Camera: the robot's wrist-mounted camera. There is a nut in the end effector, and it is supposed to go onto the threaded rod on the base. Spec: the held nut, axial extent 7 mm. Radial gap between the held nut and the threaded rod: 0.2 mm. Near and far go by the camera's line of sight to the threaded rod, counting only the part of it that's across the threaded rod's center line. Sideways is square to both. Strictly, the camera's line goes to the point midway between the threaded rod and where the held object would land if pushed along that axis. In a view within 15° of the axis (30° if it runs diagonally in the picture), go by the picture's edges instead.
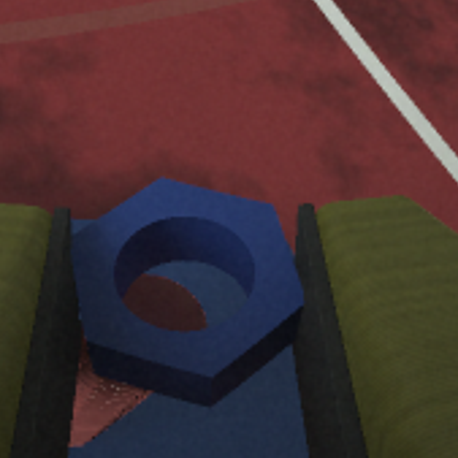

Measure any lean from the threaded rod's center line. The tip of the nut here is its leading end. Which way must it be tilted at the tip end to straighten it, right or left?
left
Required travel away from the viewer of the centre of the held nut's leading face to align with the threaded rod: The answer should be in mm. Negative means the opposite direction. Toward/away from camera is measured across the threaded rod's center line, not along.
0
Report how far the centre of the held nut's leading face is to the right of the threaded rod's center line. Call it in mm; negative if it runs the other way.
1
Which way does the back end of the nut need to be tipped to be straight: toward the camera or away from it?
The back end needs to be tipped away from the camera.
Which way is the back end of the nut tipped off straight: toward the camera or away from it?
The back end is tipped toward the camera.
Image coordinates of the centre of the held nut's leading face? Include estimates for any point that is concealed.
(185, 312)
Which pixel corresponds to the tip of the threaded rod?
(154, 319)
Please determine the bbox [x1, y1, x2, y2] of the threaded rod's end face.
[99, 273, 208, 367]
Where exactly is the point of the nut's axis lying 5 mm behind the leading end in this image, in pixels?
(184, 283)
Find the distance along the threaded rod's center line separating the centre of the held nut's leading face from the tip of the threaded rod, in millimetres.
4 mm
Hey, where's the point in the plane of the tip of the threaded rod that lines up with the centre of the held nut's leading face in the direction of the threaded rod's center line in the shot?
(166, 330)
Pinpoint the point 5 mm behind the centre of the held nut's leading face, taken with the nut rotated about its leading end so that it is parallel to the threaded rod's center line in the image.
(213, 284)
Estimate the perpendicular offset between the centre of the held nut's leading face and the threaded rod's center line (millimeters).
1 mm
